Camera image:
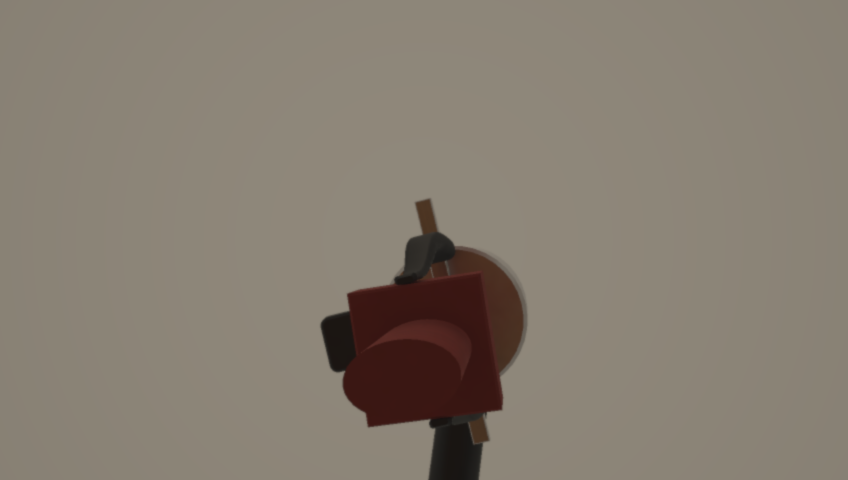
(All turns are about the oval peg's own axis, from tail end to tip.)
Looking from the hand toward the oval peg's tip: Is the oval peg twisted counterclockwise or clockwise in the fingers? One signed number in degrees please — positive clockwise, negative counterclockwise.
-5
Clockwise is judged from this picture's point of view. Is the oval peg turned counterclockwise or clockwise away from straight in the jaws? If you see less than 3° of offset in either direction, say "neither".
Clockwise
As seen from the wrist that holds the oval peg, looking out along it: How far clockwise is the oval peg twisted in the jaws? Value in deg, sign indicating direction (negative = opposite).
-5
